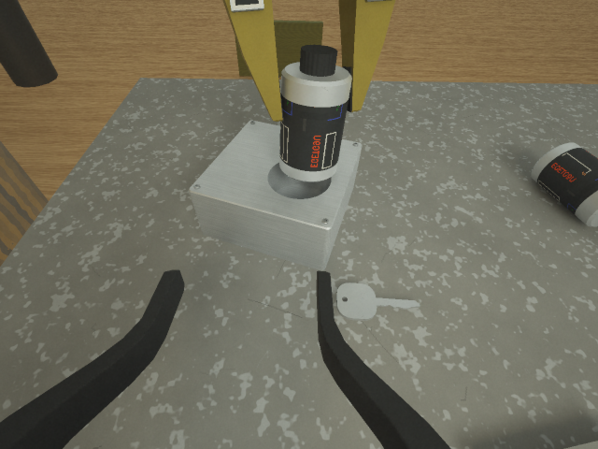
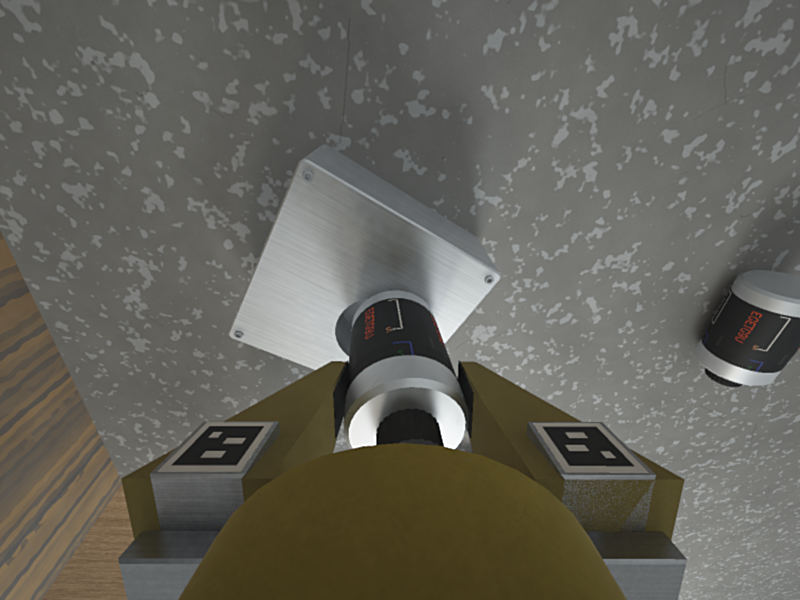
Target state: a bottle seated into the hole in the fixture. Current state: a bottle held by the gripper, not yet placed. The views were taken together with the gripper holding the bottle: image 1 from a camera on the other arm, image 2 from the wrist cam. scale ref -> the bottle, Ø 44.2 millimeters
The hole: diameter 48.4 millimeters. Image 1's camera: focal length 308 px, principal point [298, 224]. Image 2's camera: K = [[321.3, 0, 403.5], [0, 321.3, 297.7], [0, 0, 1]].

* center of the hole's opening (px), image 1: [299, 177]
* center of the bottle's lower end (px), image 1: [307, 167]
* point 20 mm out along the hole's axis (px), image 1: [300, 155]
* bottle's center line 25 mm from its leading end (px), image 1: [310, 137]
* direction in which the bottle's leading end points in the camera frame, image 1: [-0.06, 0.74, 0.67]
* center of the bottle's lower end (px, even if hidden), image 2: [393, 326]
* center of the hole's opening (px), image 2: [379, 334]
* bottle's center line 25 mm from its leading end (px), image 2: [397, 354]
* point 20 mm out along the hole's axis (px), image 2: [378, 359]
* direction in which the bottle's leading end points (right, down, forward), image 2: [-0.10, -0.45, 0.89]
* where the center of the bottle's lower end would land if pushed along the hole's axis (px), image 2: [393, 323]
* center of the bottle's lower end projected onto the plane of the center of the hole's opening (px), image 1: [307, 170]

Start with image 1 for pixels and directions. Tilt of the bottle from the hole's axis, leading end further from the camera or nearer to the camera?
nearer

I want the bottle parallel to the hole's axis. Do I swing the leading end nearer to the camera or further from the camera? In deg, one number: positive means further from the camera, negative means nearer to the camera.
+6

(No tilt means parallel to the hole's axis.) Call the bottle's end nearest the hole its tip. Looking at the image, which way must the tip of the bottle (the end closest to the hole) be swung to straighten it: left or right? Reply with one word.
right

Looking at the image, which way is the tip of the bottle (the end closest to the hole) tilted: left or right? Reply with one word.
left

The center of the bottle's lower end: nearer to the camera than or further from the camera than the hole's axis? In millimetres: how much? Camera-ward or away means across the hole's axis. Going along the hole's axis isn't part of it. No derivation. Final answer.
9 mm further

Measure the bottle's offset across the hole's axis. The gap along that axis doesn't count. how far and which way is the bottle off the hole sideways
6 mm right

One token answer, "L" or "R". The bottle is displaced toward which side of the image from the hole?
R

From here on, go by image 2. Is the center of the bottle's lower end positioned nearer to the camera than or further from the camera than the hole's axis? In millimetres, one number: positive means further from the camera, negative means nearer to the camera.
-8

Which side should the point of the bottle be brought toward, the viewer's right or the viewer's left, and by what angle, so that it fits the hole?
The viewer's right, 3°

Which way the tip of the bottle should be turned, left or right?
It should be turned to the right.
